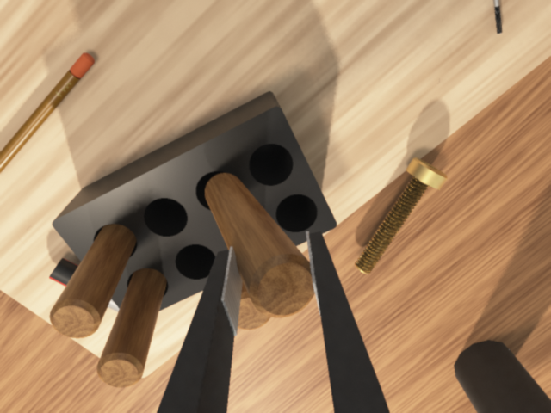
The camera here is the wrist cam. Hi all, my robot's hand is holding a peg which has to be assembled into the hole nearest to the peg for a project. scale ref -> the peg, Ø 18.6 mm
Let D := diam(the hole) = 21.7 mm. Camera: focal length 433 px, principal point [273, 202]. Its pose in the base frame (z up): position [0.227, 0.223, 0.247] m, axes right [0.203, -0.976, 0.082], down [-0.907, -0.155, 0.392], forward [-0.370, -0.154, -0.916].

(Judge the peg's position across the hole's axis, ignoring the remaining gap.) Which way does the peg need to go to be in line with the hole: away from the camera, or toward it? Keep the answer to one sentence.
It needs to go away from the camera.

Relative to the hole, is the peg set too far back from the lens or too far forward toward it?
Too far forward toward the lens, 3.2 mm.

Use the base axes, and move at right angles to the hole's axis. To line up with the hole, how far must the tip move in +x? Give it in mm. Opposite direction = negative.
-3.4
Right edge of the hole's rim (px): [239, 193]
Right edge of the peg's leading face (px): [238, 191]
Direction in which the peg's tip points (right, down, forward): [-0.26, -0.27, 0.93]
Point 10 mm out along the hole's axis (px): [217, 199]

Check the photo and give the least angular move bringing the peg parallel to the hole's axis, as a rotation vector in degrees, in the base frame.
[-9, -9, 0]
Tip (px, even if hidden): [223, 191]

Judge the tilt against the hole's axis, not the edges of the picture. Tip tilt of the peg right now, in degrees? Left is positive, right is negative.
+10°

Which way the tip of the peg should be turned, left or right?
It should be turned to the right.

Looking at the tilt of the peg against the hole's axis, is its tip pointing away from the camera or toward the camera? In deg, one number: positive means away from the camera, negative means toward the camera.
8

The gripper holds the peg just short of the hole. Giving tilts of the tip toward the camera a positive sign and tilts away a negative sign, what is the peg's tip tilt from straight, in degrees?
-8°
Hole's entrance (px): [217, 191]
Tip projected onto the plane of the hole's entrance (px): [224, 186]
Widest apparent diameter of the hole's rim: 44 px
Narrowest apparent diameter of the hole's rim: 40 px

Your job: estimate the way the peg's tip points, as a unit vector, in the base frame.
[-0.15, 0.15, -0.98]
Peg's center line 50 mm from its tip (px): [244, 223]
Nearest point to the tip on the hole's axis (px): [217, 196]

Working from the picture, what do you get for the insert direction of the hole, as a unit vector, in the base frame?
[0.00, 0.00, -1.00]
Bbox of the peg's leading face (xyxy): [208, 176, 238, 205]
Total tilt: 12°
